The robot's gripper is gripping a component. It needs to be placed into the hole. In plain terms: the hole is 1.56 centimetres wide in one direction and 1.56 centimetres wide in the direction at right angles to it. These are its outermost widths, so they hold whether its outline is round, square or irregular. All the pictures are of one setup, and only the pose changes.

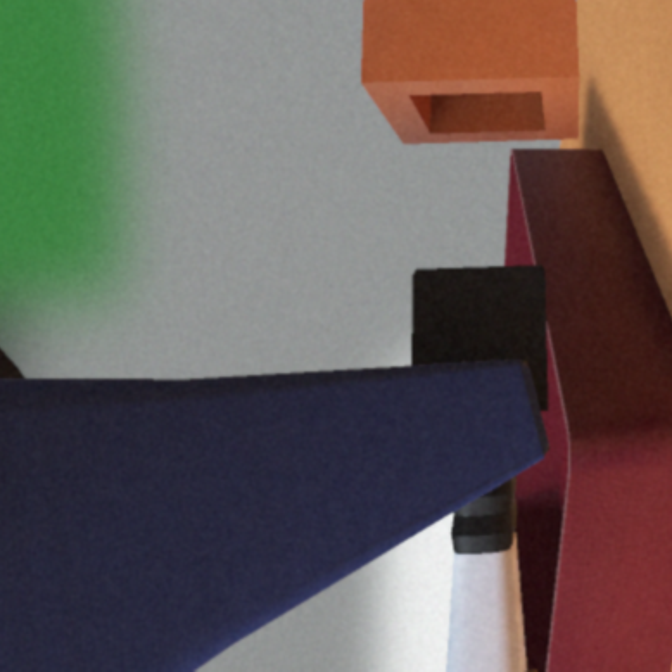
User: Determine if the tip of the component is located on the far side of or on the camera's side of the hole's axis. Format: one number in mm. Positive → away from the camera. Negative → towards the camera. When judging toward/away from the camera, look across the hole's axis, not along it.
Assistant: 0
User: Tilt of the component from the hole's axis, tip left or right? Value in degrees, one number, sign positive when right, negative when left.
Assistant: 0.0
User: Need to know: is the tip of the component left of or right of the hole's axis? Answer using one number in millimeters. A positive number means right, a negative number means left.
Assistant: 0
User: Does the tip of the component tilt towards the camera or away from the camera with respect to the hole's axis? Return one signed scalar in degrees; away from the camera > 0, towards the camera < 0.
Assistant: -0.7
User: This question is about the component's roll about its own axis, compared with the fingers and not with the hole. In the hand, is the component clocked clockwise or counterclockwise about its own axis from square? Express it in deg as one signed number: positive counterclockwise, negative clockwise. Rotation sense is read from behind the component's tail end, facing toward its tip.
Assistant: 2.4
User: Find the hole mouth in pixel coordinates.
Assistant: (482, 114)
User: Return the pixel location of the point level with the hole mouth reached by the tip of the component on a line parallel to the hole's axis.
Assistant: (482, 114)

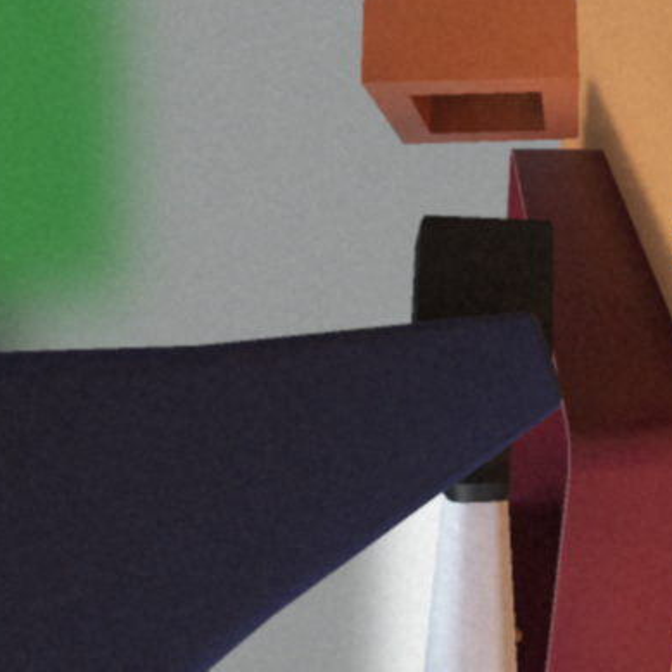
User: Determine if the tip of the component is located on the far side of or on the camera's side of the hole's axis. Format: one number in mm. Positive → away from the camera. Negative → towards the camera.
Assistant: -2
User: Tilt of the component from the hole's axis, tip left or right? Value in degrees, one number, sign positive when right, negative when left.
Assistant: 1.9
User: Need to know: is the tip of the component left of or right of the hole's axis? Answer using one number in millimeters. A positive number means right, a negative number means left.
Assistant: 0
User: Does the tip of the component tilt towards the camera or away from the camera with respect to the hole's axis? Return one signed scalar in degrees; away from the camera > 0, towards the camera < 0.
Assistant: 0.9
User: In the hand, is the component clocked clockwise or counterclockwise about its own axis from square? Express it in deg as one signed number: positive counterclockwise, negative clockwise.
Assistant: 0.0
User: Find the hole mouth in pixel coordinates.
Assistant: (482, 114)
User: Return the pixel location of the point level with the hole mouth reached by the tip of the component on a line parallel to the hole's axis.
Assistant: (480, 109)

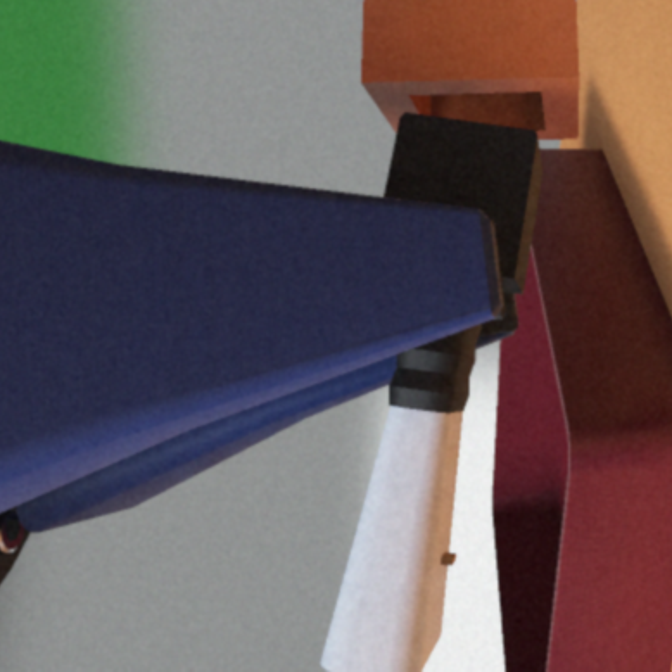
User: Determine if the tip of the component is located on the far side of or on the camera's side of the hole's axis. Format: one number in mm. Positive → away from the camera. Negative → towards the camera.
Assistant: -9
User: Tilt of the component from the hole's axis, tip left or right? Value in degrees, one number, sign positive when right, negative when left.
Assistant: 10.1
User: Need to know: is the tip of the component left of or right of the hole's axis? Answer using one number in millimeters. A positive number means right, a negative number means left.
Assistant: -1
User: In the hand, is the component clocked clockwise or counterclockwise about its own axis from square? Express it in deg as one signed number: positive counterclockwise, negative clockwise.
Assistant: 0.0
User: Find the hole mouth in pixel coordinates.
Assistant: (482, 114)
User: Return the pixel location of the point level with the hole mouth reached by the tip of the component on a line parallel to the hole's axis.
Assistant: (477, 89)

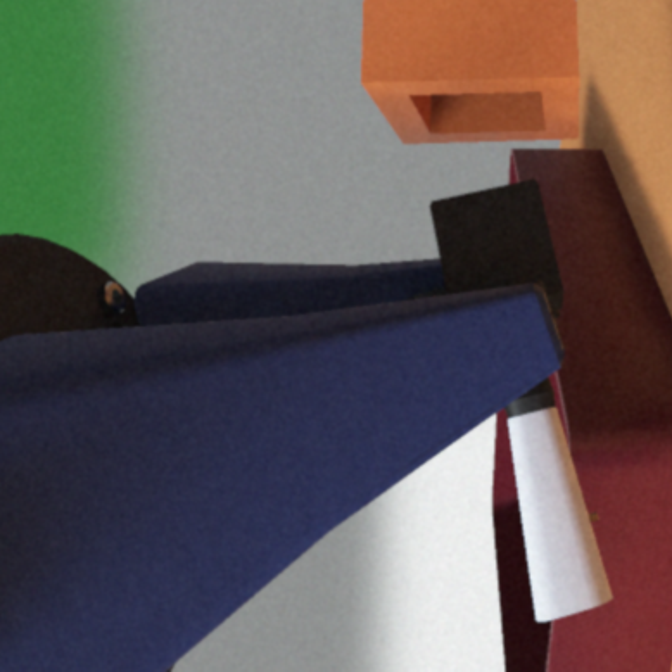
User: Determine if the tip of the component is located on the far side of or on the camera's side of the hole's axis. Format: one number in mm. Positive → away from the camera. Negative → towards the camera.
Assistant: 16
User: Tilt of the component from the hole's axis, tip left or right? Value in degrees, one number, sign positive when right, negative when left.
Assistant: -11.2
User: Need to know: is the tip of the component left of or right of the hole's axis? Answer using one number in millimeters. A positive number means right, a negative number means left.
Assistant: 1
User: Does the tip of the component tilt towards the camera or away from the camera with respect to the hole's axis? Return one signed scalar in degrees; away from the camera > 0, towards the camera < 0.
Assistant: 4.7
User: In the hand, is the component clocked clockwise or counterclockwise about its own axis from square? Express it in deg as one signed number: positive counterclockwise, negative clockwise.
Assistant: -3.9
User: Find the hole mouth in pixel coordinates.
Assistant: (482, 114)
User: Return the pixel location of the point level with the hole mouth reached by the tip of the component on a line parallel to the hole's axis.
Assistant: (486, 149)

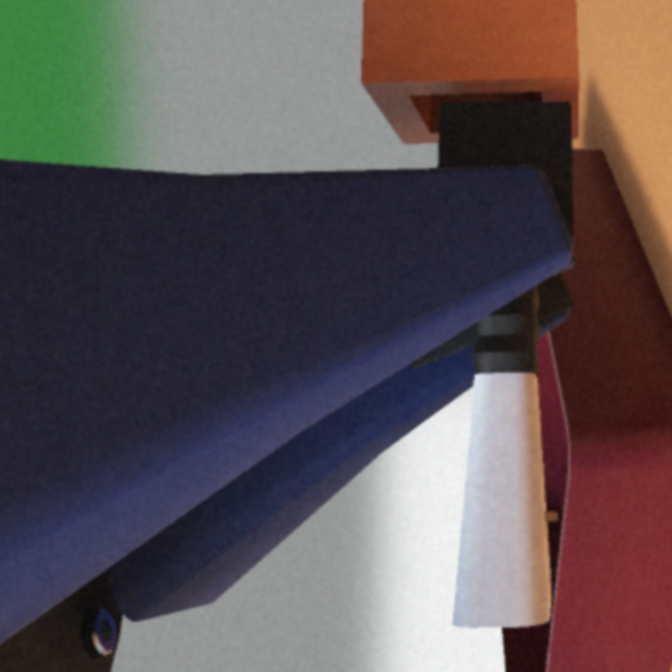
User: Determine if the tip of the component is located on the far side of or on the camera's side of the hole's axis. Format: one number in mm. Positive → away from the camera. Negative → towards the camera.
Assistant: -5
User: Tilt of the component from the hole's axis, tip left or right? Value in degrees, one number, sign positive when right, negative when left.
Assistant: 1.4
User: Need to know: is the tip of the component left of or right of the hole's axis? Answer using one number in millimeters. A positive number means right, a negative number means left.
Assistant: 3
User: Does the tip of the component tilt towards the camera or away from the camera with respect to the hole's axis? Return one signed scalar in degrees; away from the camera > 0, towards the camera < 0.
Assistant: 3.6
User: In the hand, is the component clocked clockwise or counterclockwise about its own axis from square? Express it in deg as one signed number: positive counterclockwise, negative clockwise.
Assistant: 0.2
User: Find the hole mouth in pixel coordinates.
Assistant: (482, 114)
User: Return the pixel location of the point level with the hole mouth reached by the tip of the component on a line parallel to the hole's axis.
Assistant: (509, 101)

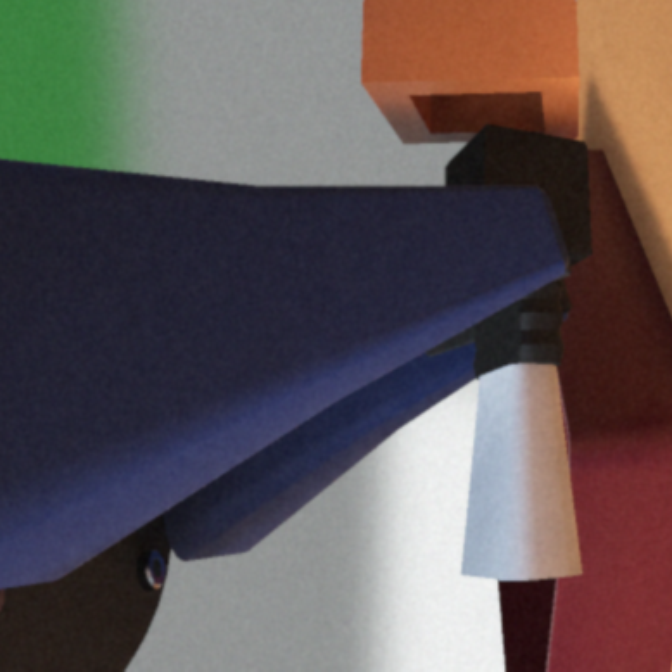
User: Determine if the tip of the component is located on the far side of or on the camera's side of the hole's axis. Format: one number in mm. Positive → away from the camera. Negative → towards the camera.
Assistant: 10
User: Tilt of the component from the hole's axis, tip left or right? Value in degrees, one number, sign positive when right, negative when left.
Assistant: 0.5
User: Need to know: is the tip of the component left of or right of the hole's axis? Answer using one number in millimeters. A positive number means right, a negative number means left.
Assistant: 4
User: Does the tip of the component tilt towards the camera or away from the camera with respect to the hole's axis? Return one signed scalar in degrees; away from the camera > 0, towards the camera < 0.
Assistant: 7.1
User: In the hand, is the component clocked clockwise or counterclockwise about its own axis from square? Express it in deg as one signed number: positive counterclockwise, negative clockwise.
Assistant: -27.9
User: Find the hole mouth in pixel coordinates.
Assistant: (482, 114)
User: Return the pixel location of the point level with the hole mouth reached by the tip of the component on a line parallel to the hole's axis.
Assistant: (514, 136)

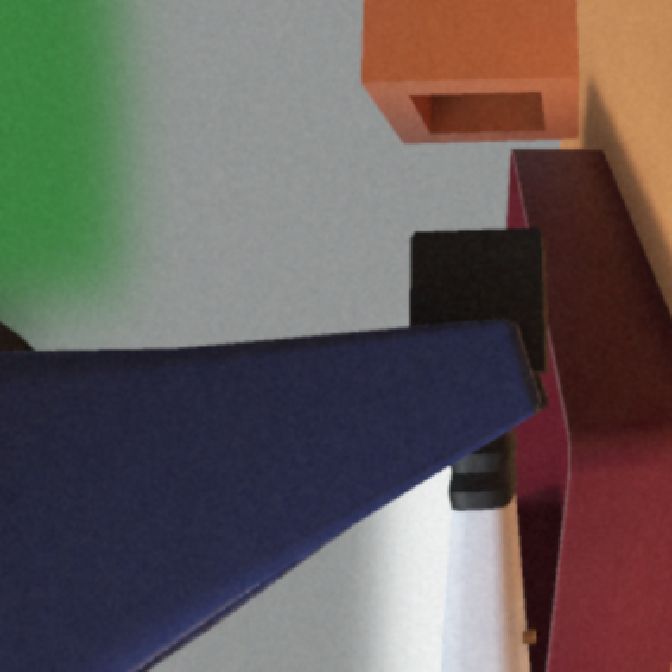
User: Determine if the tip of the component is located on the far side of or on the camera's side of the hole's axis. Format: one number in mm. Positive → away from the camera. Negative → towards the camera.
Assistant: 0
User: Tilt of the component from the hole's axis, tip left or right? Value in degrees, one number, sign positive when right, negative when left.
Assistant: 0.0
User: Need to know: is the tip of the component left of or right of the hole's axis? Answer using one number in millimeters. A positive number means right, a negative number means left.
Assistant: 0
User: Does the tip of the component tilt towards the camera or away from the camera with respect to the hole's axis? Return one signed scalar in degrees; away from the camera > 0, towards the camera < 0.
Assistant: 0.0
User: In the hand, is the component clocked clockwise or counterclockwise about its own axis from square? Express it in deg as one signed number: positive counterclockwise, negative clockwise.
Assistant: 0.0
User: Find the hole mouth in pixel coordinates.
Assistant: (482, 114)
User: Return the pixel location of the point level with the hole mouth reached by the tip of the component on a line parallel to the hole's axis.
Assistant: (482, 114)

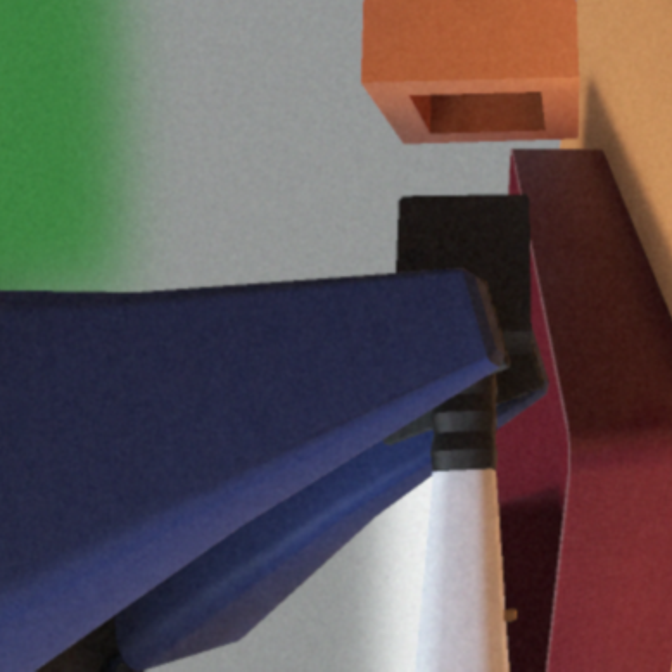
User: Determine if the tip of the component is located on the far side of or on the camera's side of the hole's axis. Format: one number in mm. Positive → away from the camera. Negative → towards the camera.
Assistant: 0
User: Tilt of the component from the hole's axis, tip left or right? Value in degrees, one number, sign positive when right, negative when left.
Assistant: 0.6
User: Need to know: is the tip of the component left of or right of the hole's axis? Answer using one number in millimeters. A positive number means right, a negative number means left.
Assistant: -2
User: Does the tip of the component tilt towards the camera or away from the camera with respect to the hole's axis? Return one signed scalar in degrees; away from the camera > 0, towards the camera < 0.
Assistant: 6.8
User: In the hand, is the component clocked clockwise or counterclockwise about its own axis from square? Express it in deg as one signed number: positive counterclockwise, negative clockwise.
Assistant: -12.3
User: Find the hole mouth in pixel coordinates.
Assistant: (482, 114)
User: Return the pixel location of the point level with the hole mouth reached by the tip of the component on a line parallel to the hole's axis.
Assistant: (468, 114)
